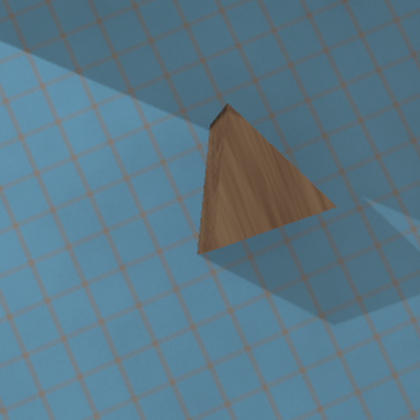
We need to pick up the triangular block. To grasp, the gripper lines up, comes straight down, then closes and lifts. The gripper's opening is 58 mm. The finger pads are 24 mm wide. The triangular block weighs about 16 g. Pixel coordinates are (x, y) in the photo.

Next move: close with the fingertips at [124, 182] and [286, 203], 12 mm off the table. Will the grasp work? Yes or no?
No
